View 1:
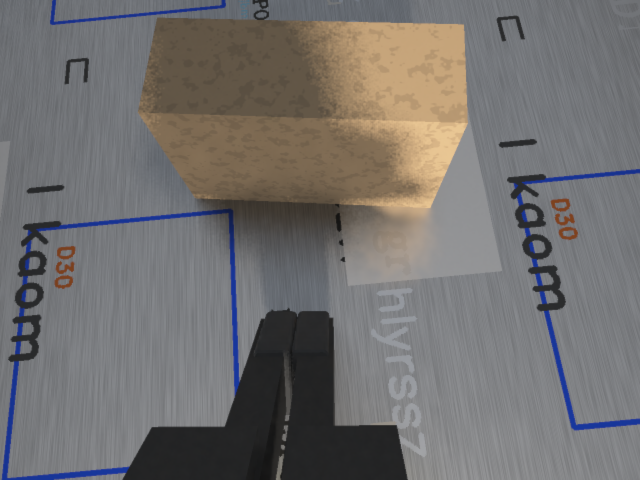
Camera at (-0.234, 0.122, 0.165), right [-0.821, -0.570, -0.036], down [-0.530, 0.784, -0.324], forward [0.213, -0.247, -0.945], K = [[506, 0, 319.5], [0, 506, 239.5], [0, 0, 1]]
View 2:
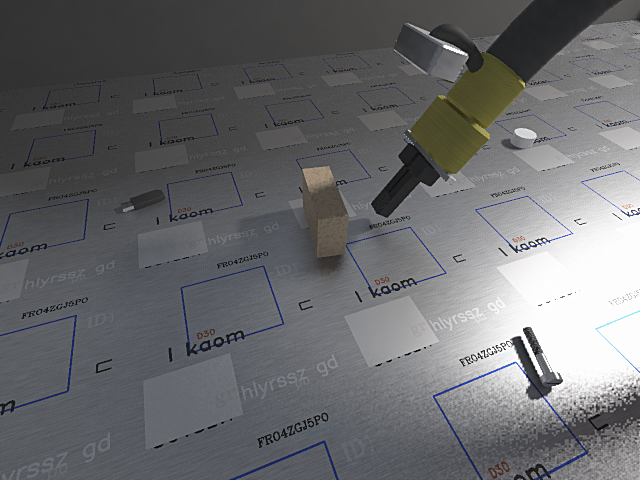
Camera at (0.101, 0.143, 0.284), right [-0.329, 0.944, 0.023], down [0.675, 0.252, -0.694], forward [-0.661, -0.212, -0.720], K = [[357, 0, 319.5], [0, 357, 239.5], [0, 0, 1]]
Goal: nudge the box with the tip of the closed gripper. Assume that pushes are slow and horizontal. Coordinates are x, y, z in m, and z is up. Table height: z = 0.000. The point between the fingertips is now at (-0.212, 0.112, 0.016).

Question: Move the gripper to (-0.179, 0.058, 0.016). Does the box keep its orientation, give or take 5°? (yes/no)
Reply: yes

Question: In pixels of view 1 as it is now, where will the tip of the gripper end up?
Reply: (311, 149)

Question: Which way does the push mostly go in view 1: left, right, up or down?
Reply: up
